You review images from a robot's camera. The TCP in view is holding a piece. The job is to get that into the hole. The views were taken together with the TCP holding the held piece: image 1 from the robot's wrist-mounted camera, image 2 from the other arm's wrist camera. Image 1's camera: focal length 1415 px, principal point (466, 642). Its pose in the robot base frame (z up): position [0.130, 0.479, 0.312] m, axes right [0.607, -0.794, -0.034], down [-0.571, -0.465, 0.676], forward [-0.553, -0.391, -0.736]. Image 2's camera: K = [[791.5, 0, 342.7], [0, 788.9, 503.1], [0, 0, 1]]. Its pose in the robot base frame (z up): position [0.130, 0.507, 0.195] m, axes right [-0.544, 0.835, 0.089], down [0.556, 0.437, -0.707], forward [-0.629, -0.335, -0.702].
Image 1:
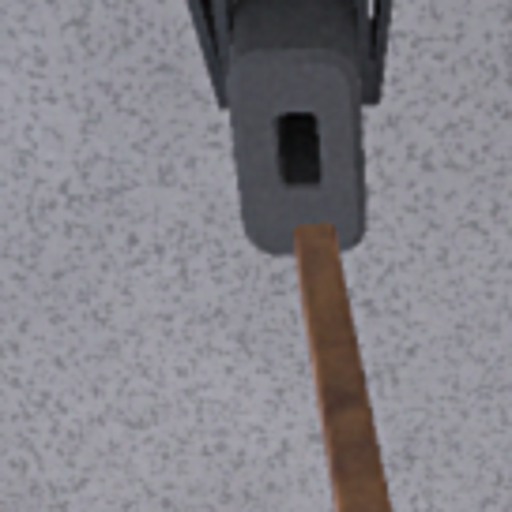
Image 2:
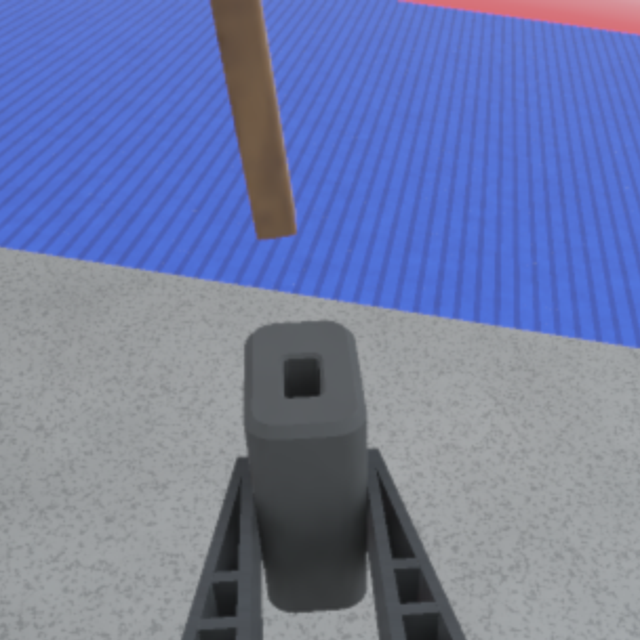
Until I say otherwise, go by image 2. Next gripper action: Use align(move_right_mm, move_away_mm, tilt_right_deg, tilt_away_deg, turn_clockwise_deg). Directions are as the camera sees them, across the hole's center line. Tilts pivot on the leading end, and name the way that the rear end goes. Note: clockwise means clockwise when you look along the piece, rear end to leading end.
align(1.9, -4.9, 5, -4, 0)
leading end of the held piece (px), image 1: (316, 259)
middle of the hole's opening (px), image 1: (299, 151)
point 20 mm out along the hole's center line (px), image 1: (297, 219)
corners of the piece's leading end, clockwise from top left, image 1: (291, 225), (334, 222), (339, 291), (298, 294)
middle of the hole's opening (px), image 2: (301, 374)
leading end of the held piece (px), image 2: (276, 223)
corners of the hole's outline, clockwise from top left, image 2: (282, 356), (318, 354), (322, 393), (283, 396)
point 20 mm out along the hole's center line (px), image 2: (292, 249)
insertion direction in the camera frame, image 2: [0.02, 0.71, 0.70]
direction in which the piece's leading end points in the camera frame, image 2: [0.12, 0.75, 0.66]
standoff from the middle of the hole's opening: 21.4 mm
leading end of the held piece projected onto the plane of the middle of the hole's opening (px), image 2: (287, 357)
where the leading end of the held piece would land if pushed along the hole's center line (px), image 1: (316, 184)
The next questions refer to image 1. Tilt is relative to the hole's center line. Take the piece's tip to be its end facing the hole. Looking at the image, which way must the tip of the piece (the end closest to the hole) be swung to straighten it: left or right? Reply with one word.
right
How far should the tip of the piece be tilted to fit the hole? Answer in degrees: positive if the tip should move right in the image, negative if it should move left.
+6°
